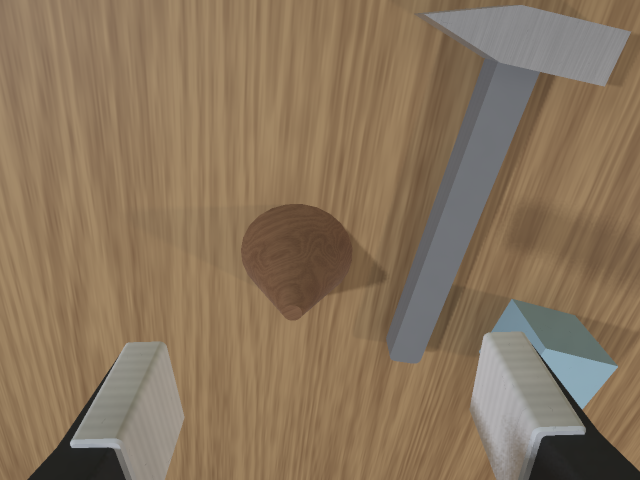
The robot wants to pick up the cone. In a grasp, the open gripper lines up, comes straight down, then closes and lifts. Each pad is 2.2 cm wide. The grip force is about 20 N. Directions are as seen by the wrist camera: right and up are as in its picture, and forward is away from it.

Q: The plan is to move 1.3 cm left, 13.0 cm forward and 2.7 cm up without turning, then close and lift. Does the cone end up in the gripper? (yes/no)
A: no

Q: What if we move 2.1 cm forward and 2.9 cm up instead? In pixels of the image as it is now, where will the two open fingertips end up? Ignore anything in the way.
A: (201, 252) and (448, 245)

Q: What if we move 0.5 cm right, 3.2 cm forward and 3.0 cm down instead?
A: (229, 445) and (455, 439)
